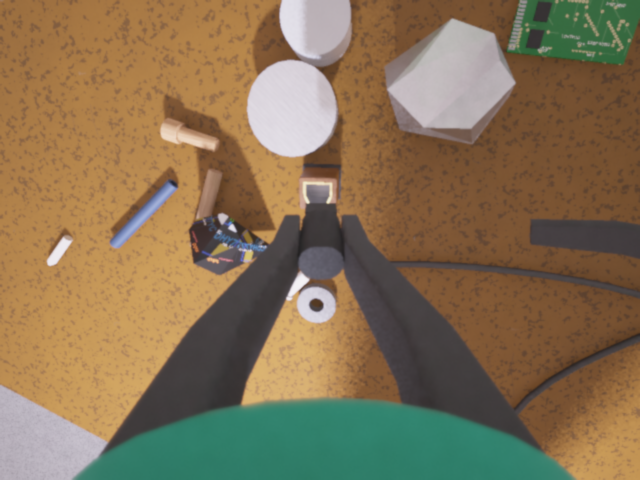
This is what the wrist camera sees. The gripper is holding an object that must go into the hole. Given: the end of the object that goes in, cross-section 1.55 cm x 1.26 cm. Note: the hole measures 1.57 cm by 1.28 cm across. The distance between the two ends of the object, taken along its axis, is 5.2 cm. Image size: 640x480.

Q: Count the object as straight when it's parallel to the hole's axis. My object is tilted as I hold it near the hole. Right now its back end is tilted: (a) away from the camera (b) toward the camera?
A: b
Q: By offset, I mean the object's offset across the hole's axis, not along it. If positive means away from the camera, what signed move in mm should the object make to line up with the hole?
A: +4.0 mm
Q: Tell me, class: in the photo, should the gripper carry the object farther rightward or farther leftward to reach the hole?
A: It should carry it farther leftward.
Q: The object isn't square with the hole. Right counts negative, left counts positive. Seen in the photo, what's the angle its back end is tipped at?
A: -6°
